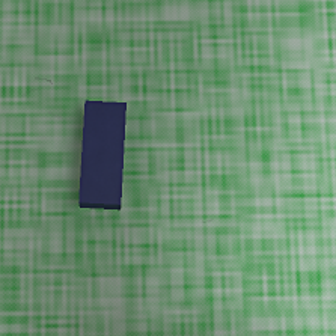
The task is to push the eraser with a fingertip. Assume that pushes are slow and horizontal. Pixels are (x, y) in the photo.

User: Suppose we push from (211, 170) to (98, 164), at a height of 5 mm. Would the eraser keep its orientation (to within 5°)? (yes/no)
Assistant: no
